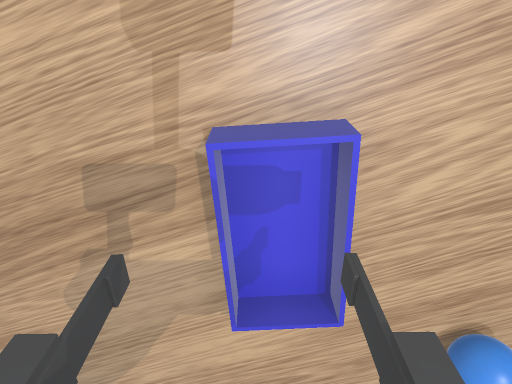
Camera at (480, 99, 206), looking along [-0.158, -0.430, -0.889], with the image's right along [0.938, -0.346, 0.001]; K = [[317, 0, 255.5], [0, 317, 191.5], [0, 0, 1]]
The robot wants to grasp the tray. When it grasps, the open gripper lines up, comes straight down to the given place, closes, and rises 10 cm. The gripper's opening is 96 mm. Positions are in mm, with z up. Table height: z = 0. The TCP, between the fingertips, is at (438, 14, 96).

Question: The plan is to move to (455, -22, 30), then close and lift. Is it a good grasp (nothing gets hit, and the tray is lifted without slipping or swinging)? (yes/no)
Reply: yes

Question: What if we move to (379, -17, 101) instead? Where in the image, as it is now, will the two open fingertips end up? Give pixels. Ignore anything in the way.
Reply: (52, 351) and (243, 350)

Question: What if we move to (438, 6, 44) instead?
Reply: (164, 219) and (324, 218)

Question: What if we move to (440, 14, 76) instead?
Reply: (144, 239) and (335, 238)
